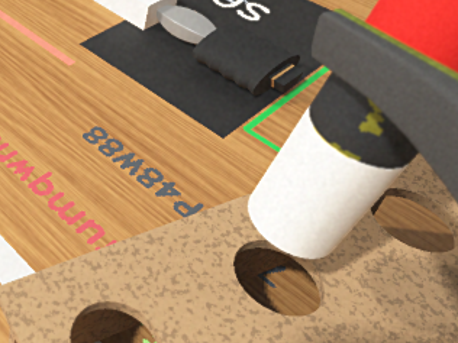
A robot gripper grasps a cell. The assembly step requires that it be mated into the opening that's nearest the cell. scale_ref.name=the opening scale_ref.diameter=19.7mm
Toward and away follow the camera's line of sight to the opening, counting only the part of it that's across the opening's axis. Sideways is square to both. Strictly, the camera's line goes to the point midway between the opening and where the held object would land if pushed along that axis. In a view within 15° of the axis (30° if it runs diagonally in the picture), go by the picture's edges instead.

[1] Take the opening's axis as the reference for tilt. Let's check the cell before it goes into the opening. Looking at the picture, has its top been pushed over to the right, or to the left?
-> Right
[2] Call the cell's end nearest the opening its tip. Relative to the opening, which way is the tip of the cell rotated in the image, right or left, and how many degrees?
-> Left, 6 degrees
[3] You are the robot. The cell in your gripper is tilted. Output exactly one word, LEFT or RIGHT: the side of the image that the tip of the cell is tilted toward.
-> LEFT
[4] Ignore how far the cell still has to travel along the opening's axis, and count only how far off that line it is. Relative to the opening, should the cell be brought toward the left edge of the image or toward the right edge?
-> It should be brought toward the right edge.
